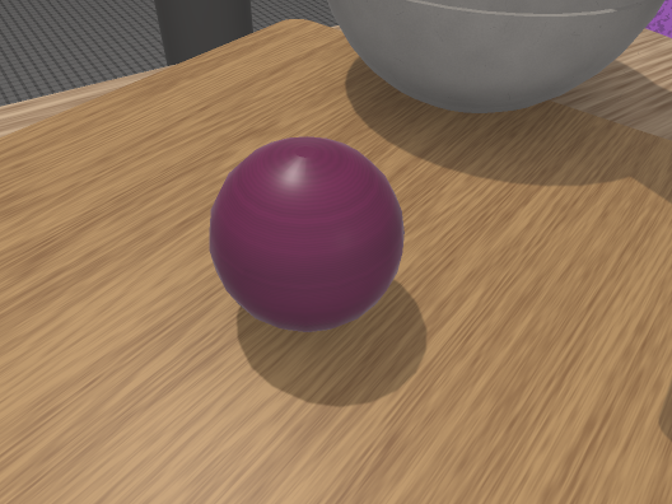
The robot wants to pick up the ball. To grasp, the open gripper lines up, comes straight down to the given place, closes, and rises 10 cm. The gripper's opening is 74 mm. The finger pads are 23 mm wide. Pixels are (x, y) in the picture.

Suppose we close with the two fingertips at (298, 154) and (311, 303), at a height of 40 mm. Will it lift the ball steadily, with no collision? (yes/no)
yes
